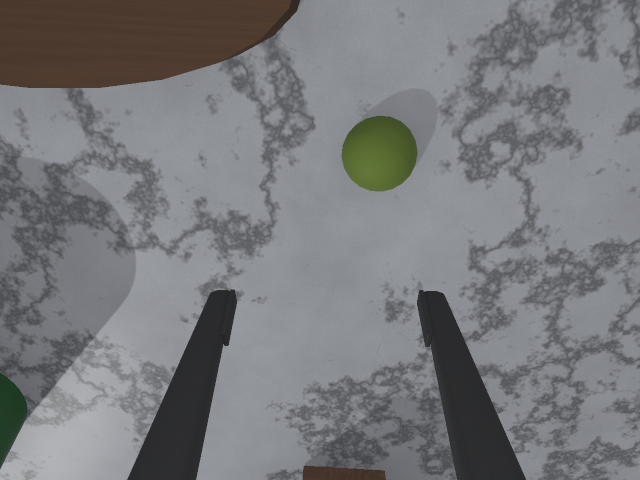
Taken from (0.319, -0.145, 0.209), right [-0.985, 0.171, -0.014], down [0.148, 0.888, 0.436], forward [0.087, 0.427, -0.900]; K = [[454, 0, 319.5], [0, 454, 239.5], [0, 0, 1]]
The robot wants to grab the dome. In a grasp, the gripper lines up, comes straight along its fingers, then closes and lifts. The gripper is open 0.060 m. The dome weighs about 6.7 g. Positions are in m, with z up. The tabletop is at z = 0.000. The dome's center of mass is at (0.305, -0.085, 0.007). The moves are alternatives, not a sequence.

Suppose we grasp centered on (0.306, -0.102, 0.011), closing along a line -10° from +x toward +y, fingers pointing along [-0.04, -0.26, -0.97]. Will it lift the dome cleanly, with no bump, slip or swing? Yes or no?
No

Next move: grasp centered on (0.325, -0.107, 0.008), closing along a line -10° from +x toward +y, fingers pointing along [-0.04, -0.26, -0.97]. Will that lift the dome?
No.
